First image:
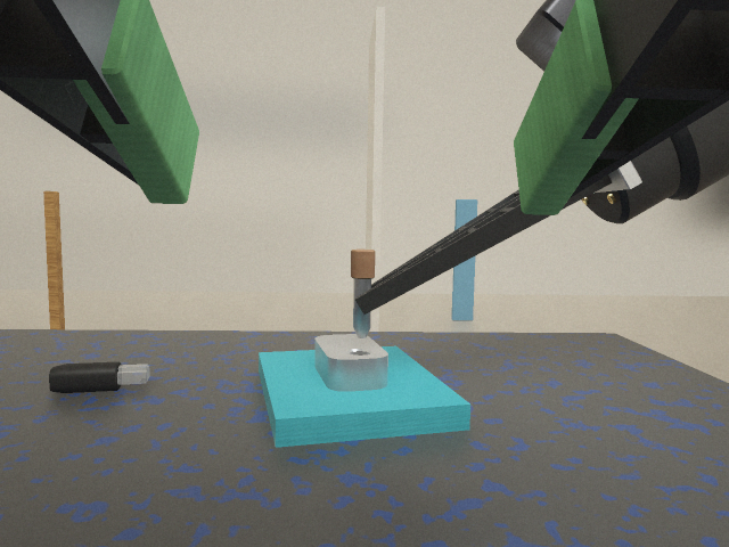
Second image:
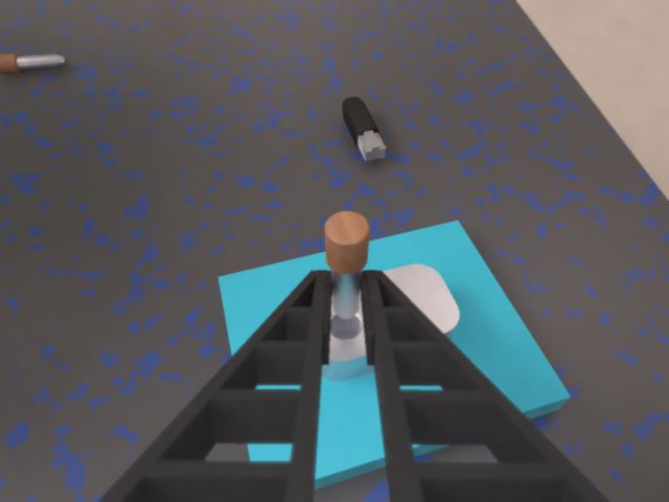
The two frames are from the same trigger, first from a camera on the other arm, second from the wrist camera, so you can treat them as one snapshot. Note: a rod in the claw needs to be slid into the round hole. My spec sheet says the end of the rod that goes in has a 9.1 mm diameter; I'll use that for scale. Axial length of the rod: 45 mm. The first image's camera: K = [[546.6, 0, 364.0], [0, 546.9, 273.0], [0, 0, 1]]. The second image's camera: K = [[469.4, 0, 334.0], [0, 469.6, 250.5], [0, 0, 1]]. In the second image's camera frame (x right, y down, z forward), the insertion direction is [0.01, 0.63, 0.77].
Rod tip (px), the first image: [361, 337]
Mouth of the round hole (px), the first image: [359, 352]
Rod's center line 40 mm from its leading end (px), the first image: [363, 259]
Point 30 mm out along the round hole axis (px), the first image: [360, 294]
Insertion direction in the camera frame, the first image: [-0.02, 0.99, 0.11]
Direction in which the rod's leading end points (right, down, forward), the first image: [-0.02, 0.99, 0.11]
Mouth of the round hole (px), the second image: [345, 323]
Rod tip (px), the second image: [345, 314]
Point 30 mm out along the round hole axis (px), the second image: [346, 273]
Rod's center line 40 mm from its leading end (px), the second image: [347, 238]
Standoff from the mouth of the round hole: 7.7 mm
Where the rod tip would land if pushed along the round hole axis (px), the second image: [345, 326]
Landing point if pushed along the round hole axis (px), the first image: [361, 352]

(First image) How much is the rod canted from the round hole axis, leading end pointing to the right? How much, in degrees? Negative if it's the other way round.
0

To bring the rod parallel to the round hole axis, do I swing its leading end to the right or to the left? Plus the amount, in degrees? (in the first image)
0 deg
